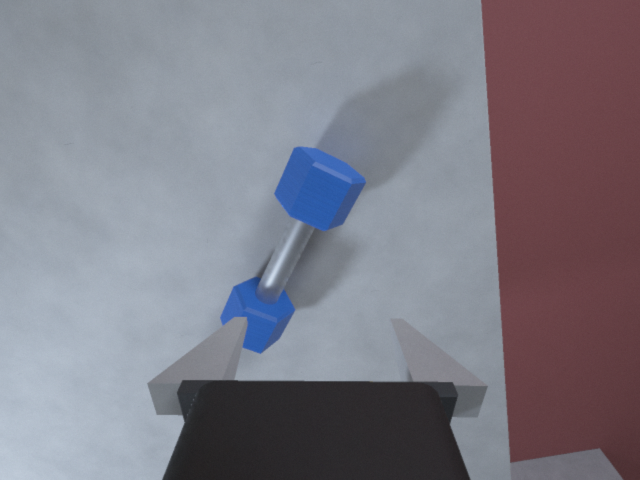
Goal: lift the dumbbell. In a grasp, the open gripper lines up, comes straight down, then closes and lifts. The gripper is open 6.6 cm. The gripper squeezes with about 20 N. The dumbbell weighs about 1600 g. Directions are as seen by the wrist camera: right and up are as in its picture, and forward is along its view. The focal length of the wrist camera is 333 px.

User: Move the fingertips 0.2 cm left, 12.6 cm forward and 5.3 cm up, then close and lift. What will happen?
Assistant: It slips out of the fingers as they lift.
